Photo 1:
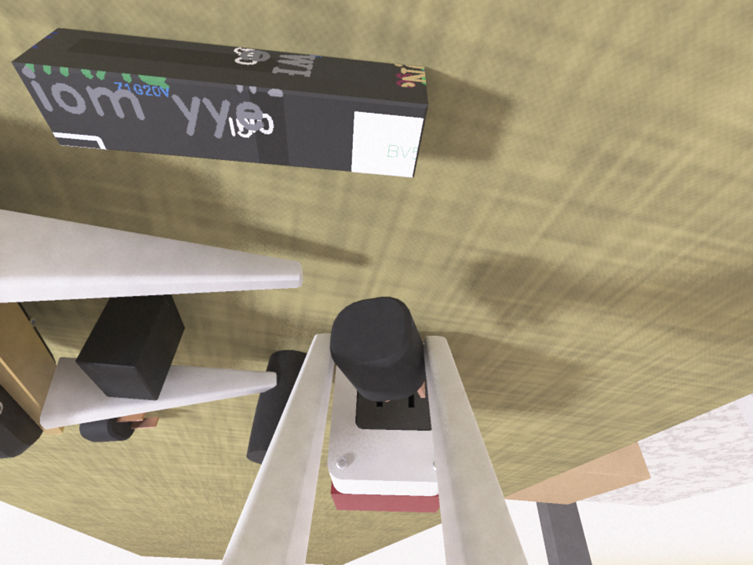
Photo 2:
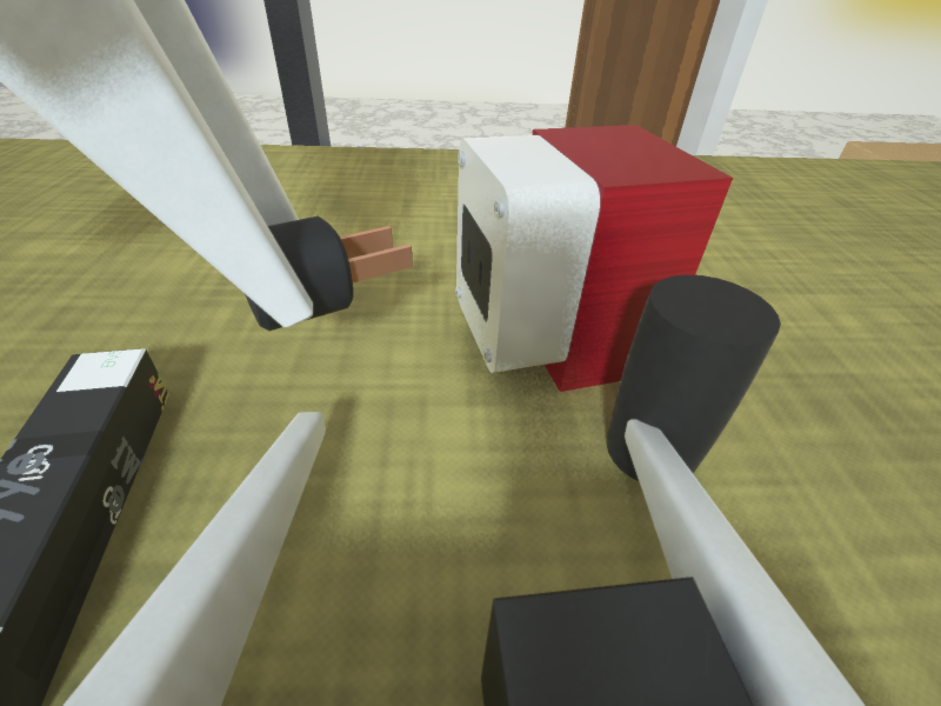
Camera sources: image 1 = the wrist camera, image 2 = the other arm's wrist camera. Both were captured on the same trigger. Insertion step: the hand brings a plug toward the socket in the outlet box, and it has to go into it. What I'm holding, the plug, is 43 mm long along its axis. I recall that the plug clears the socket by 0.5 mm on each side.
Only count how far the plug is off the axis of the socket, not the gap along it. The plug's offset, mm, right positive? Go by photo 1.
3.3 mm
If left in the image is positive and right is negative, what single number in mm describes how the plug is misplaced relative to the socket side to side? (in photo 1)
-3.3 mm
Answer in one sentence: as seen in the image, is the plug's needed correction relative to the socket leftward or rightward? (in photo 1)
Its needed correction is leftward.
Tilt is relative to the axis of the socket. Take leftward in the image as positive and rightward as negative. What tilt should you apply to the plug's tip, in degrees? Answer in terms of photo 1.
17°
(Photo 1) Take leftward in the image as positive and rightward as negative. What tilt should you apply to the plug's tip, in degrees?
17°
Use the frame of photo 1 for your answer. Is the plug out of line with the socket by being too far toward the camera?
Yes
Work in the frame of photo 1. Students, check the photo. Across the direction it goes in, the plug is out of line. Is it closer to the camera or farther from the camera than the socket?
Closer
